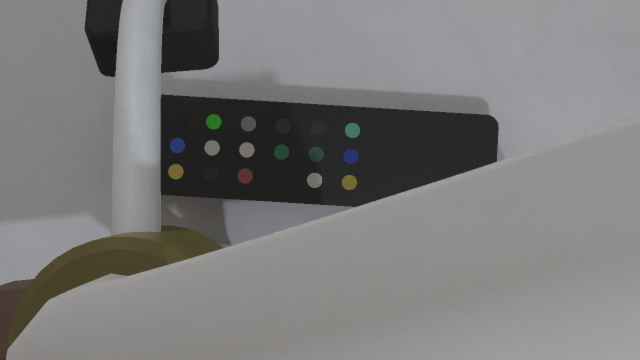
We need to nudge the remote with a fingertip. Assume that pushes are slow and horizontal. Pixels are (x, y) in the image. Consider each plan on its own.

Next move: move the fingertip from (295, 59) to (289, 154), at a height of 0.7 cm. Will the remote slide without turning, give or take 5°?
No

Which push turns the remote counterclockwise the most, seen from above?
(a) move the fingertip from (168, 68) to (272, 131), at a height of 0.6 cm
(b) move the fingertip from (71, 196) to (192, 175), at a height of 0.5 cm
(a)

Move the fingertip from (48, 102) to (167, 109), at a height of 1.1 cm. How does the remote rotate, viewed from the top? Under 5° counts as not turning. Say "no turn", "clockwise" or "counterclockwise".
no turn

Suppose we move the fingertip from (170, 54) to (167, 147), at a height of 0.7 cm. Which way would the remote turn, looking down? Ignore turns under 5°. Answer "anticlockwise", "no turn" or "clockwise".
anticlockwise

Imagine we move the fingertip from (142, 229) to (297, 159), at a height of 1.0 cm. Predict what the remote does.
It slides, and turns clockwise by about 15° (seen from above).

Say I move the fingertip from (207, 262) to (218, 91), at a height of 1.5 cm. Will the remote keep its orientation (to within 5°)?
No
